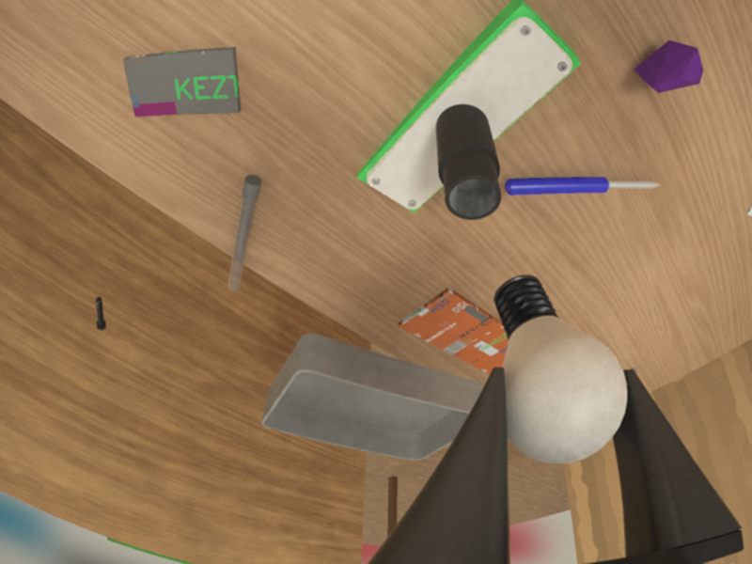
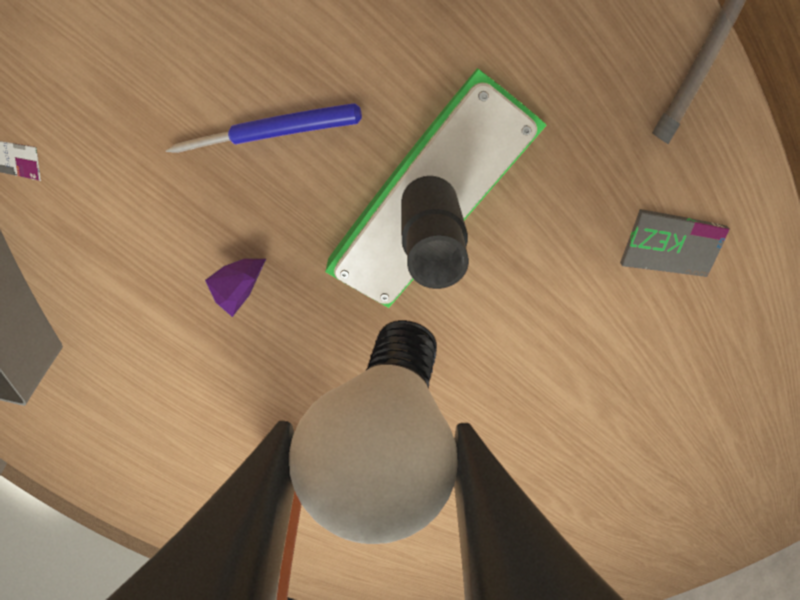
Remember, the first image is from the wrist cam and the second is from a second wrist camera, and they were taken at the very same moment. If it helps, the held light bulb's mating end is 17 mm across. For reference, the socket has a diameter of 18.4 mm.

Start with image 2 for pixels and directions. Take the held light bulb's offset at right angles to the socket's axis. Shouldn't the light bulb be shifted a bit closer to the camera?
No
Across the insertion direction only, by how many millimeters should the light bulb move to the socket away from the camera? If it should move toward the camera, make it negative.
+2.3 mm
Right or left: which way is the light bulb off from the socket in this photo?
It's off to the left.
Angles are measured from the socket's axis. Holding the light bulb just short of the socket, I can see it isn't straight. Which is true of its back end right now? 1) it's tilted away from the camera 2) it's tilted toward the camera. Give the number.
1
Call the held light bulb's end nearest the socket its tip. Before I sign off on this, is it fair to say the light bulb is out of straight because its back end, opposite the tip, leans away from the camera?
Yes
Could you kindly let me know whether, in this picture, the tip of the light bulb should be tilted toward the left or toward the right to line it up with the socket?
The tip should be tilted toward the left.
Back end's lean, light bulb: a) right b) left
b
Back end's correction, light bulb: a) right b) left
a
